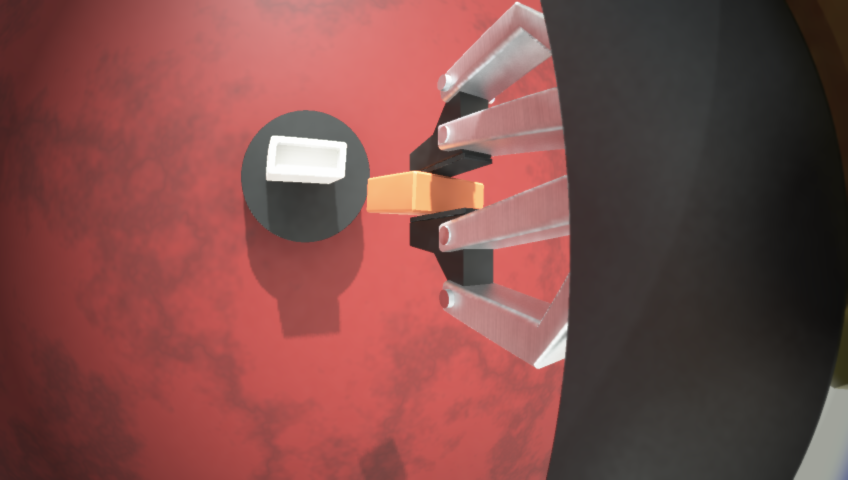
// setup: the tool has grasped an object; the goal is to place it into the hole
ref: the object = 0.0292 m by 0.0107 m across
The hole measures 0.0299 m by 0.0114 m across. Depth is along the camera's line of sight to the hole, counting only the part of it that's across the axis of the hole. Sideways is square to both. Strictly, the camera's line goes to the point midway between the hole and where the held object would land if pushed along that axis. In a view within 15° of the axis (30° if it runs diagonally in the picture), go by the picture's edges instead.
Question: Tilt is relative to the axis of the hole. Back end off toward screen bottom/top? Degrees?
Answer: Toward screen bottom, 5°

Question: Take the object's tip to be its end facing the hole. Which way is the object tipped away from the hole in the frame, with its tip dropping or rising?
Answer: rising

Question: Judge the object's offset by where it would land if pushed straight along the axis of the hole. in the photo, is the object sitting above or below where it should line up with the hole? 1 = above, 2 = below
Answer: 2

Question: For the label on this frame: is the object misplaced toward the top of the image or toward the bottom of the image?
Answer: Bottom

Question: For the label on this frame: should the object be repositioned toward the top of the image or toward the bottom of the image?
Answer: Top

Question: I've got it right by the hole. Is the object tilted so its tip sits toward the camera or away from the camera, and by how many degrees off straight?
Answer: Tip toward the camera, 10°

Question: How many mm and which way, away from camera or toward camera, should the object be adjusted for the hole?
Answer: 14 mm toward the camera.

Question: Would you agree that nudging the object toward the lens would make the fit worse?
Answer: No
